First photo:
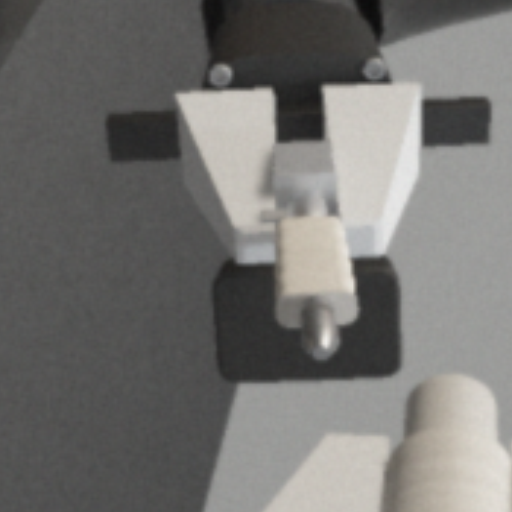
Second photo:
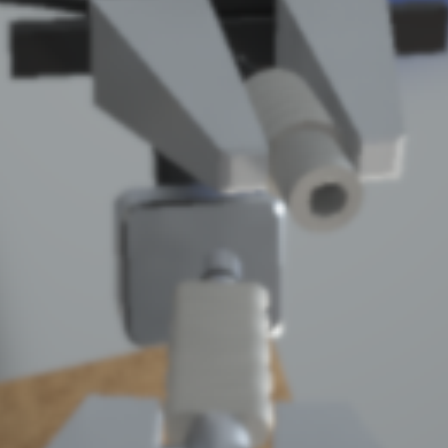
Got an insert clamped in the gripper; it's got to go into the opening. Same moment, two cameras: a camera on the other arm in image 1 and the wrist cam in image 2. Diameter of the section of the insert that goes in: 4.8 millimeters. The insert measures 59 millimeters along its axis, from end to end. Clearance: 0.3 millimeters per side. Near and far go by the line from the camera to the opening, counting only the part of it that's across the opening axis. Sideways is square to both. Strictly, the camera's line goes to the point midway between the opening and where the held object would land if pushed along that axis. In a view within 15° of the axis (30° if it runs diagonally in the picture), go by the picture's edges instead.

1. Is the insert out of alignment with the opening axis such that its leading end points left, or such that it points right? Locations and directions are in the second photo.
Right
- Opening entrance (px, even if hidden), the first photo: [450, 409]
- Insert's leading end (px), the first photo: [321, 352]
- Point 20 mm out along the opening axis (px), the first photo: [452, 318]
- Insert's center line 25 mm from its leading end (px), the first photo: [311, 256]
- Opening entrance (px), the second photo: [327, 200]
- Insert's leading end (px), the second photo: [220, 254]
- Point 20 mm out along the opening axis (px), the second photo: [374, 279]
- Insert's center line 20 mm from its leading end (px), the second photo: [218, 351]
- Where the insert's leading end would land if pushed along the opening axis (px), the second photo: [209, 223]
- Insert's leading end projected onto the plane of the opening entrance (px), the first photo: [312, 390]
